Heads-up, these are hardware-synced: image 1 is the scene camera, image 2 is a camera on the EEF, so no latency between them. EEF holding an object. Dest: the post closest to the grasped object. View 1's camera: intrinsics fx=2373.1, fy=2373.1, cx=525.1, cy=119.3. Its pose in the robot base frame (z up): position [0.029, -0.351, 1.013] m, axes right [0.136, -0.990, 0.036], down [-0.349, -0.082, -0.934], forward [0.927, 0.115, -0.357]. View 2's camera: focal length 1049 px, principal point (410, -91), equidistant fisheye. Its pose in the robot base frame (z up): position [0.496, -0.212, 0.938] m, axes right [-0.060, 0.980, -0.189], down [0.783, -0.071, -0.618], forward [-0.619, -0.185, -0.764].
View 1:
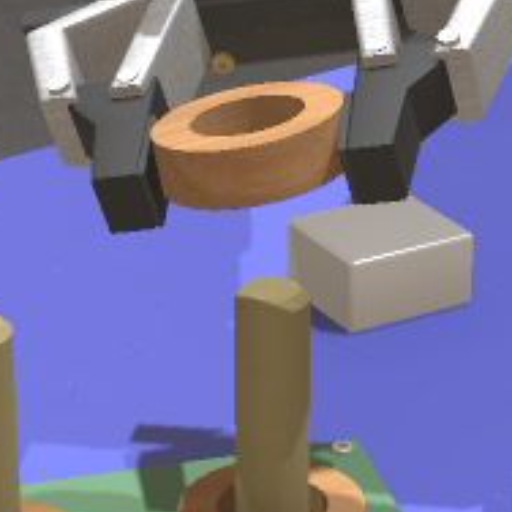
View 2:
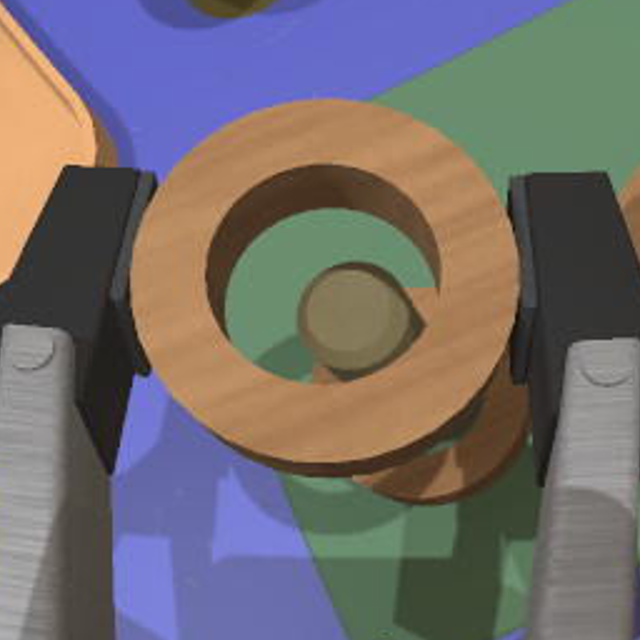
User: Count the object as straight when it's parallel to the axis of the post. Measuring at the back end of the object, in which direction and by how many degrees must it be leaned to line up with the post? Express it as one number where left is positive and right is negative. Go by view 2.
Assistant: +11°
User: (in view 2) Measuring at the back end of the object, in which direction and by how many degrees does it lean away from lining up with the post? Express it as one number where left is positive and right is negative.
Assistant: -11°
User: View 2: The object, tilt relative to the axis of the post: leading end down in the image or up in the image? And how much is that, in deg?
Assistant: Up, 1°
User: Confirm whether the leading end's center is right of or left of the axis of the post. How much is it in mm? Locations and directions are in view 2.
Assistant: Right, 4 mm
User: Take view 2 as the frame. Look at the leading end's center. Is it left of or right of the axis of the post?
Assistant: Right
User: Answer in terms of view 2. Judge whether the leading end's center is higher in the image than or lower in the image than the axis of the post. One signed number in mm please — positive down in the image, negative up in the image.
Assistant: 6
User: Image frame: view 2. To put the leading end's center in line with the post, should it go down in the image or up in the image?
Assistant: Up
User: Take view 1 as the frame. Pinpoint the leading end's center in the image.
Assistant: (259, 173)
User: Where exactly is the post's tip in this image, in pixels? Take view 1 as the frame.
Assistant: (272, 288)
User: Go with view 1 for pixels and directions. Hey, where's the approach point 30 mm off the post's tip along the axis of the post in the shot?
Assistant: (271, 151)
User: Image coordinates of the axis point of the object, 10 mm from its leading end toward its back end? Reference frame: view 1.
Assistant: (249, 127)
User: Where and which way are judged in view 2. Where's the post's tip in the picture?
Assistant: (348, 310)
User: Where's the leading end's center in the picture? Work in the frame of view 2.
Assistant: (330, 305)
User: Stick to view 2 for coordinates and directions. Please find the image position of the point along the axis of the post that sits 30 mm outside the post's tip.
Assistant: (281, 229)
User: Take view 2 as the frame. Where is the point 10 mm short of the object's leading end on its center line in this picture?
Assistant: (324, 278)
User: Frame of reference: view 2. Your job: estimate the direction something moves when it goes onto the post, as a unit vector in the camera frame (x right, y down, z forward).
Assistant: [0.19, 0.62, 0.76]
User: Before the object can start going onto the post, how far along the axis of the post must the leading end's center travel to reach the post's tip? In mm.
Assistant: 22 mm
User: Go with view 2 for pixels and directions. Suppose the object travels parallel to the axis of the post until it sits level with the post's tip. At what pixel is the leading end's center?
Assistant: (375, 355)
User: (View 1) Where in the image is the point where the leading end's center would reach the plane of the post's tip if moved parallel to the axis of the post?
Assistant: (259, 274)
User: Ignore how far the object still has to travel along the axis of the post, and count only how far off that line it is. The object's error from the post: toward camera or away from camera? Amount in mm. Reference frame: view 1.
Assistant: Away from camera, 7 mm.
